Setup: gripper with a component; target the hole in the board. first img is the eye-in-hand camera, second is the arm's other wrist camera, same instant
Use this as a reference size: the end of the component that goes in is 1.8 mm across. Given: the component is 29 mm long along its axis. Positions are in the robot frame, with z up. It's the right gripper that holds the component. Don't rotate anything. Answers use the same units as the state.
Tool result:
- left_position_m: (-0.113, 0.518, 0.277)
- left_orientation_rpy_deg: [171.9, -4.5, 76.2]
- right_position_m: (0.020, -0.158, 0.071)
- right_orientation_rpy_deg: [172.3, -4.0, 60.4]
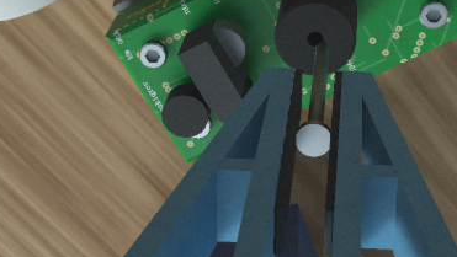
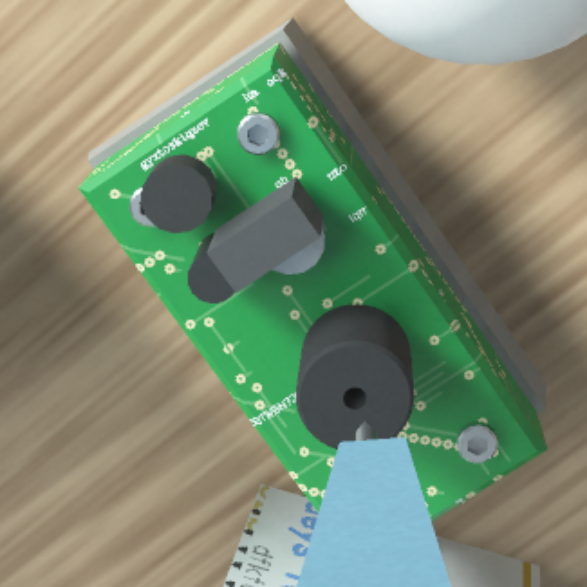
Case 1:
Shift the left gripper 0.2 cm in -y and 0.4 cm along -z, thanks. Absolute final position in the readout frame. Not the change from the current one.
(-0.113, 0.516, 0.273)
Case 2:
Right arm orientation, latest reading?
[172.3, -4.0, 60.4]
